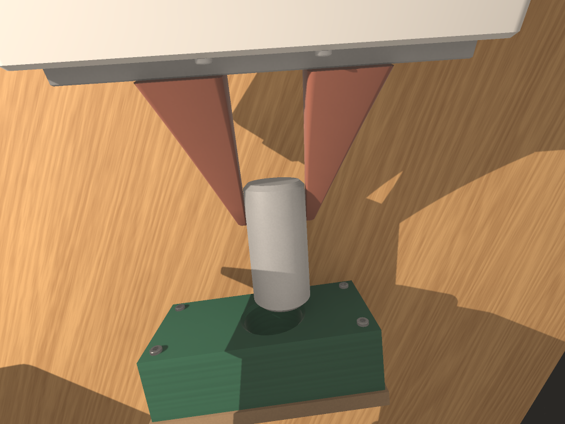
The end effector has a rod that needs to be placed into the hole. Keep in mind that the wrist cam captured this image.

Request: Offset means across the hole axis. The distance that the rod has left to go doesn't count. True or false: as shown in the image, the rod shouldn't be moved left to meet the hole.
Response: False

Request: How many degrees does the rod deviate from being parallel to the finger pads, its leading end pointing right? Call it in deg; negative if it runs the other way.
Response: 0

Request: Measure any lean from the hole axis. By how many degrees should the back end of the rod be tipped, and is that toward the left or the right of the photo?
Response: 3°, toward the left.

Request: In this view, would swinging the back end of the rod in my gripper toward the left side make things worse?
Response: No

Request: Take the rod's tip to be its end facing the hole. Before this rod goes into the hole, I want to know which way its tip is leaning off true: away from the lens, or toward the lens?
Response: Away from the lens

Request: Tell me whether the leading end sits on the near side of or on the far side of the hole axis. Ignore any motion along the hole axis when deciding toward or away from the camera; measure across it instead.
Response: far side

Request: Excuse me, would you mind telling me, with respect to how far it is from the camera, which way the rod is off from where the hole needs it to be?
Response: Too far from the camera

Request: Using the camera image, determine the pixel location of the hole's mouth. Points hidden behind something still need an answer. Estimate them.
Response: (272, 314)

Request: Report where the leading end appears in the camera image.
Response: (282, 298)

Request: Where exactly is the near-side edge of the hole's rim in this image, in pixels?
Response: (274, 332)

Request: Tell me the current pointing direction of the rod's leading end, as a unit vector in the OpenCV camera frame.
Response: [0.07, 0.97, 0.24]

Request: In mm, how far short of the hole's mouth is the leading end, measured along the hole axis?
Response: 5 mm

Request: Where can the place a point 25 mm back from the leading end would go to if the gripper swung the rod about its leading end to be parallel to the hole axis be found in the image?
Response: (275, 247)

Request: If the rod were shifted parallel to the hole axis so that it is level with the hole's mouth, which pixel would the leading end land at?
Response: (283, 307)
